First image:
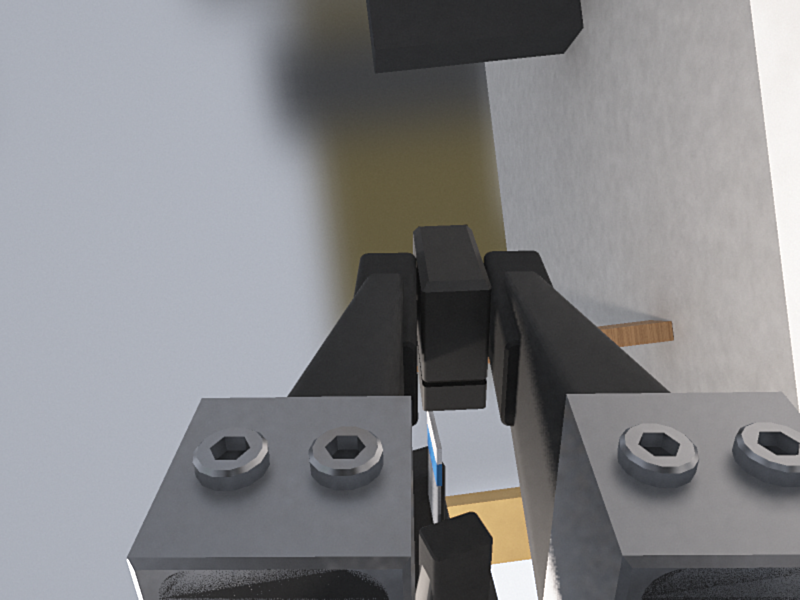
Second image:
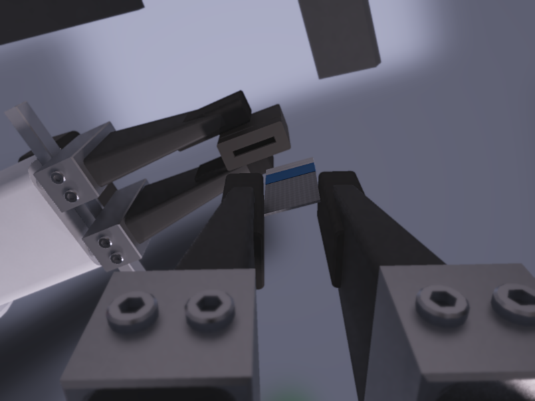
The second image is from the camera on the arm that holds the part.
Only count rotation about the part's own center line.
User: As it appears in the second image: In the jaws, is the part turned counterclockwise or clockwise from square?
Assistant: Counterclockwise
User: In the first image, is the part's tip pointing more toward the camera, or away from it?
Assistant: Toward
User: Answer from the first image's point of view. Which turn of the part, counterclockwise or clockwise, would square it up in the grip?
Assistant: Counterclockwise
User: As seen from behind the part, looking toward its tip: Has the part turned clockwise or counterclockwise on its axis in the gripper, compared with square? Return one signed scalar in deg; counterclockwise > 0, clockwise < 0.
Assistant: 16
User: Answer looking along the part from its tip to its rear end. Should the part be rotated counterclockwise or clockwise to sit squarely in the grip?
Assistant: Counterclockwise
